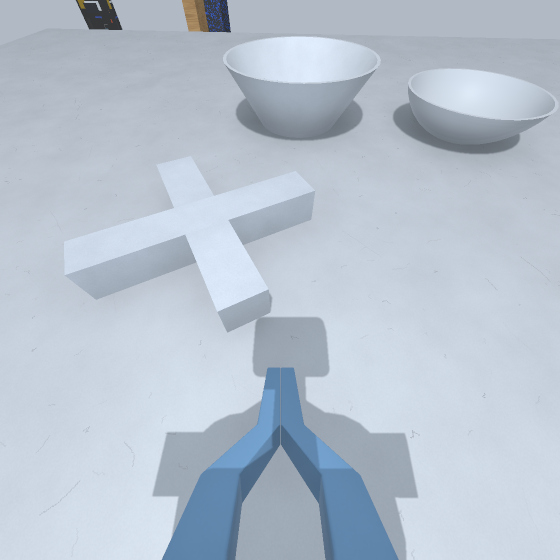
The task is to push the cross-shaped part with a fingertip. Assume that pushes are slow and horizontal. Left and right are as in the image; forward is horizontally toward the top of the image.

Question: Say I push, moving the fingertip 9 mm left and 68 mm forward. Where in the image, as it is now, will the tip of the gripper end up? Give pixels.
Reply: (266, 263)

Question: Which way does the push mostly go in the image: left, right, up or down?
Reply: up

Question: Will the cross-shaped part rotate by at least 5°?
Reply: Yes

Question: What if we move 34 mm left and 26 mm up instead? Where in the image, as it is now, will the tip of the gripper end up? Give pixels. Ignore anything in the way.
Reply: (191, 361)

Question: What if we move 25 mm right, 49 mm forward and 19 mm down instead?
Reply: (318, 303)

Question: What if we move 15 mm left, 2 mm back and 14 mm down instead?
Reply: (251, 387)

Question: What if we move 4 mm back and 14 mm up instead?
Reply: (280, 378)

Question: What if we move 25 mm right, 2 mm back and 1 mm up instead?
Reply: (334, 381)
